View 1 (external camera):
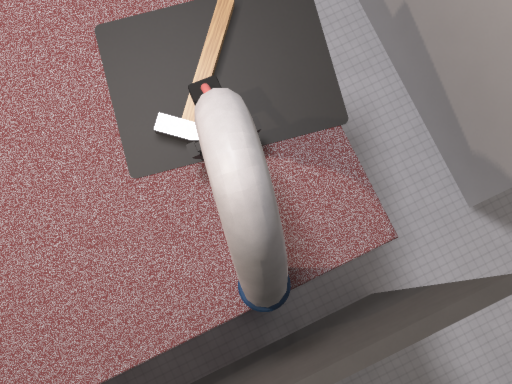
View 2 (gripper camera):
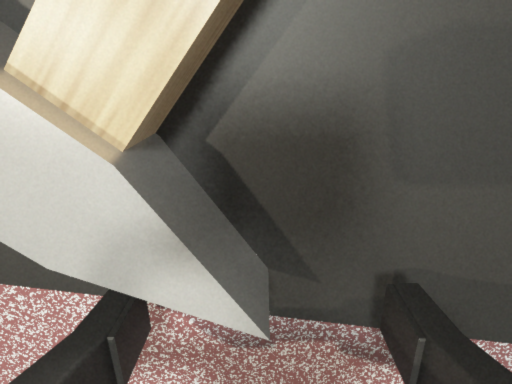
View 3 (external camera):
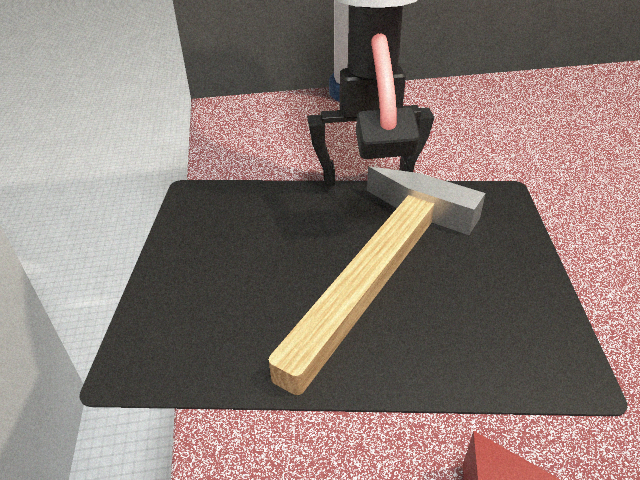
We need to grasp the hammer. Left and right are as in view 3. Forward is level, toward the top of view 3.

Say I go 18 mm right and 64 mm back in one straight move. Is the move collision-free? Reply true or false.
false
